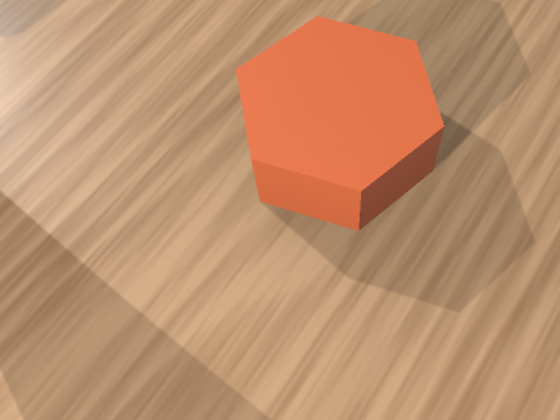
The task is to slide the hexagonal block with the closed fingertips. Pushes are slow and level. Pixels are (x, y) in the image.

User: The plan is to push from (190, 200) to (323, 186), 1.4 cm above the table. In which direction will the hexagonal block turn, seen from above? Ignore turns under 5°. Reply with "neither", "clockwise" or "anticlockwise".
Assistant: anticlockwise
